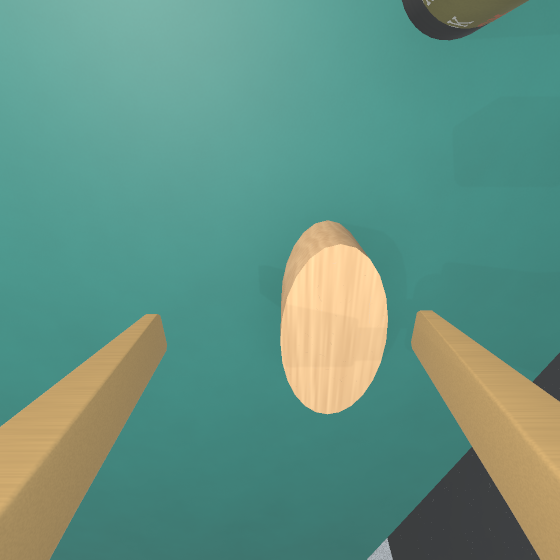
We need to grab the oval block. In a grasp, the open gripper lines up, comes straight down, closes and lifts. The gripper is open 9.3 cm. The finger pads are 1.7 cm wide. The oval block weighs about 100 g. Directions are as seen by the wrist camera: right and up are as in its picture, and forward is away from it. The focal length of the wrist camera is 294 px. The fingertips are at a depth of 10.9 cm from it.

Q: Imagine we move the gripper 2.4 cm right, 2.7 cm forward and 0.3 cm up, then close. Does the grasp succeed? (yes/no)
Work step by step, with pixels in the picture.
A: Open fingertips: [238, 314] and [440, 312]
Their height above the table: 4.5 cm
Way in: clear.
Between the pads: nothing. They close 0.2 cm short of it.
Answer: no

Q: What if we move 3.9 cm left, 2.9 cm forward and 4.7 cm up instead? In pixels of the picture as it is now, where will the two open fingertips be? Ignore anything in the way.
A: [104, 221] and [301, 217]
